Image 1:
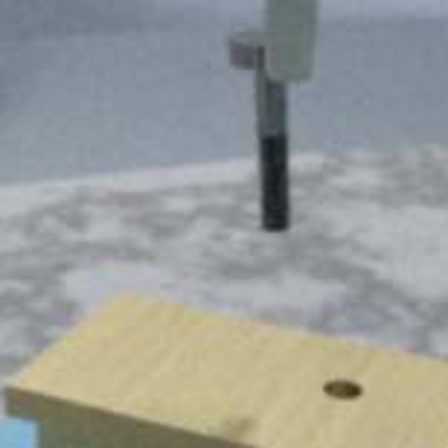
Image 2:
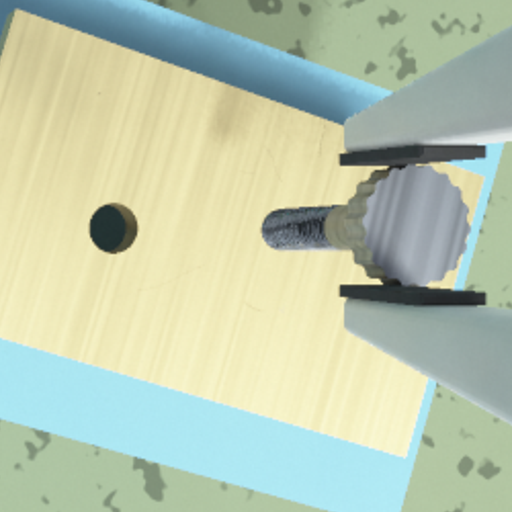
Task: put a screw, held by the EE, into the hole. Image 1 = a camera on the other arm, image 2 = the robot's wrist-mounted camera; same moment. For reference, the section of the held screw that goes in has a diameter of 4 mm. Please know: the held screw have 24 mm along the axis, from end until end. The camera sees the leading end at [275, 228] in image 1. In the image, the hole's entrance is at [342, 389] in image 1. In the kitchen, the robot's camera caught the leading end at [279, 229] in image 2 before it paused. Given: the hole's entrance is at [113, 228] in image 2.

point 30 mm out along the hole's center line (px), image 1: [363, 170]
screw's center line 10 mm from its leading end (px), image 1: [273, 151]
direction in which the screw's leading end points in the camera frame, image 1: [0.07, 0.89, 0.44]
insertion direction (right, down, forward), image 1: [-0.01, 0.90, 0.44]
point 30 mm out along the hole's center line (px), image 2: [203, 229]
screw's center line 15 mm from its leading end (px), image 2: [359, 227]
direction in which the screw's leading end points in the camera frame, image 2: [-0.34, 0.02, 0.94]
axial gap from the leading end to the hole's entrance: 21.6 mm
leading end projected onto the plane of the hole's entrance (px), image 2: [205, 229]
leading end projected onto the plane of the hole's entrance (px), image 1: [265, 383]
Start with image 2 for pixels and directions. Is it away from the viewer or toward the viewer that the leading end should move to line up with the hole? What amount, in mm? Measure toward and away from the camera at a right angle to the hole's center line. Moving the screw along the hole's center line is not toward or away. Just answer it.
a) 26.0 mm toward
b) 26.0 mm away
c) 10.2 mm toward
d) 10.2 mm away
c
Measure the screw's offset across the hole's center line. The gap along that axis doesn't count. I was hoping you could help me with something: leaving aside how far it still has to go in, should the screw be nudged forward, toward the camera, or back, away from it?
forward
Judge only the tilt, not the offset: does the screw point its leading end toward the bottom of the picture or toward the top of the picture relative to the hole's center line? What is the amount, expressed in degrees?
down, 1°
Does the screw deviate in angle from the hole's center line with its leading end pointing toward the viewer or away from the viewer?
toward
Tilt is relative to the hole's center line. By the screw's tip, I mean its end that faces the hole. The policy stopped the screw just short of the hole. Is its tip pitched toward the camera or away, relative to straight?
Its tip is pitched toward the camera.
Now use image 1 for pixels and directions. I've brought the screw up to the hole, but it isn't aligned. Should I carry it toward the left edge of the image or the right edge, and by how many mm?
The right edge, 10.2 mm
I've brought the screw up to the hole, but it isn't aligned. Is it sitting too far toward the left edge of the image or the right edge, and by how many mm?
The left edge, 10.2 mm
